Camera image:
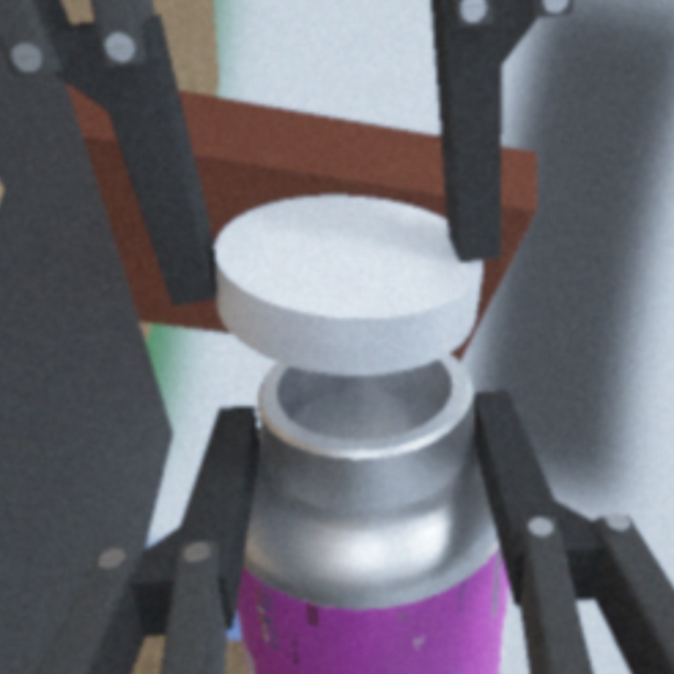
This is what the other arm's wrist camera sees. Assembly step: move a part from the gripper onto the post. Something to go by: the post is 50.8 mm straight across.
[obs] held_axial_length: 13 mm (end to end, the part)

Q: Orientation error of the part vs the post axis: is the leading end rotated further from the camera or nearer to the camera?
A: further
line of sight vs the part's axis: 59°
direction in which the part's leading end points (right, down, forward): [-0.10, 0.86, 0.50]
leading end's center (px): (349,301)
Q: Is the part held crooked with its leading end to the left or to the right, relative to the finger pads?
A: left
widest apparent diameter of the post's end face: 207 px
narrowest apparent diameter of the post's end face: 119 px
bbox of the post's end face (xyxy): [261, 331, 467, 451]
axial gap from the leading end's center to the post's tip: 2.34 cm
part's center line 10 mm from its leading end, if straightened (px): (346,260)
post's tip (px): (365,384)
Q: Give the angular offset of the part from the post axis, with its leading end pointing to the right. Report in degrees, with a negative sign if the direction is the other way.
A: -5
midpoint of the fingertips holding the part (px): (338,267)
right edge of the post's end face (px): (466,378)
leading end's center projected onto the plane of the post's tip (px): (353,388)
